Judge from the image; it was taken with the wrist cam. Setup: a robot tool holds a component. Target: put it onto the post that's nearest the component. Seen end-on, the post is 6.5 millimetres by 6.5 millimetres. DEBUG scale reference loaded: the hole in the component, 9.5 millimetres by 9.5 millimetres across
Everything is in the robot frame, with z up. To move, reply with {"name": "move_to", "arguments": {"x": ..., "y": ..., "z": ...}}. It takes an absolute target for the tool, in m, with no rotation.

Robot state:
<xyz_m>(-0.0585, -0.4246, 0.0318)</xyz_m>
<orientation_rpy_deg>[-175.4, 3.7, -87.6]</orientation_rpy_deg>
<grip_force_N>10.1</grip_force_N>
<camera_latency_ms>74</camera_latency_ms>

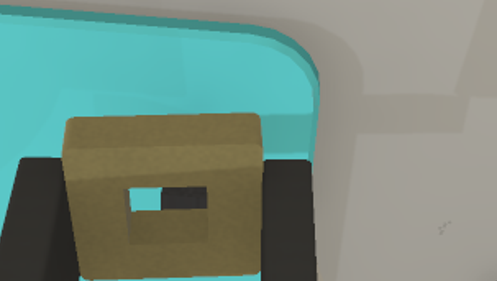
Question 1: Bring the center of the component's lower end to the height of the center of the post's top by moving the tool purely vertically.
{"name": "move_to", "arguments": {"x": -0.0585, "y": -0.4246, "z": 0.0231}}
